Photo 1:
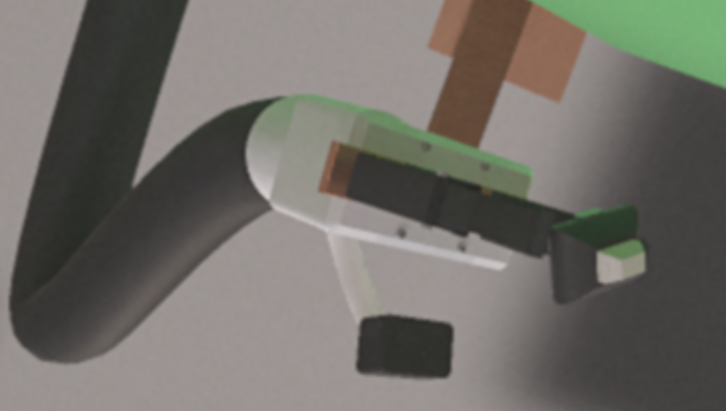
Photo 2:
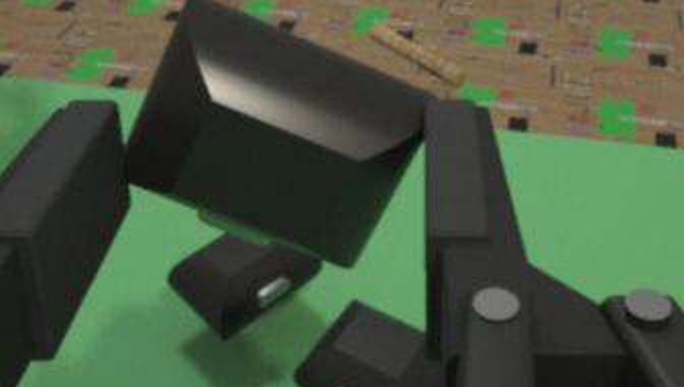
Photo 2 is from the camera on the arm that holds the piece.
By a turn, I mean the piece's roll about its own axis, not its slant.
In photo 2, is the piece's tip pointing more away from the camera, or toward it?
away

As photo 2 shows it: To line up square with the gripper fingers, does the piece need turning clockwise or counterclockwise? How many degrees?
26 degrees counterclockwise
